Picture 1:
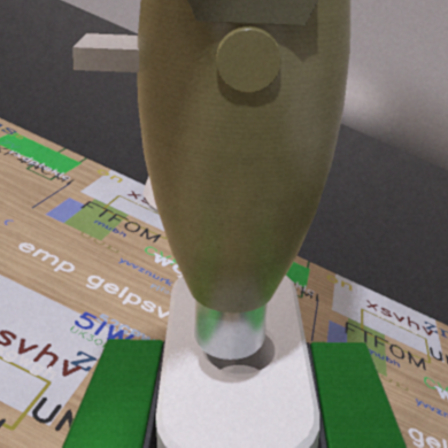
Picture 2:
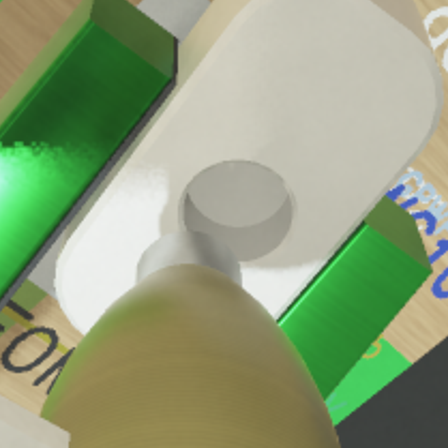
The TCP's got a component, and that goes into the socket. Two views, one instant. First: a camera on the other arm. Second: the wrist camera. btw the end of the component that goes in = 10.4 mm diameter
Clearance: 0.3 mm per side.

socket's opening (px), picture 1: (240, 346)
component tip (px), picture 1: (229, 335)
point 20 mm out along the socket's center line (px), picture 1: (242, 236)
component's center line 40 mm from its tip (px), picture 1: (242, 71)
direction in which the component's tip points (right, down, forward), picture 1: [-0.05, 0.93, 0.36]
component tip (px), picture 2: (188, 275)
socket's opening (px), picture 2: (237, 215)
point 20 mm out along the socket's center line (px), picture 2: (236, 315)
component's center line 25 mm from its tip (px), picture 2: (186, 424)
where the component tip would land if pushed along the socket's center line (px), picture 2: (190, 245)
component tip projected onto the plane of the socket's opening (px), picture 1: (229, 371)

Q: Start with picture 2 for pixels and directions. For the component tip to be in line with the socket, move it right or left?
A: right

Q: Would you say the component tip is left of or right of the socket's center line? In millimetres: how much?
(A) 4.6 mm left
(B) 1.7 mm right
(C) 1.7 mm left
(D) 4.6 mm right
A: A

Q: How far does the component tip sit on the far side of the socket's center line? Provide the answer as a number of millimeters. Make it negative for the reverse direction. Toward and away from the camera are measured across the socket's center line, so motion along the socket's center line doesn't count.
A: 3.5

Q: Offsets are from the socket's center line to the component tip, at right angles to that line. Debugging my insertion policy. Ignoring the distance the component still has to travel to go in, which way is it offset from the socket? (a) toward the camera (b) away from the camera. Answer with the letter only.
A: b

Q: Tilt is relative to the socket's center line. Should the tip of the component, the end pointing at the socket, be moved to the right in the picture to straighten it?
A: Yes

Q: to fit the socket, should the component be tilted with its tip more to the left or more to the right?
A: right

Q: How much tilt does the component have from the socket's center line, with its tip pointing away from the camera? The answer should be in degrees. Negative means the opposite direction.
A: -0.8
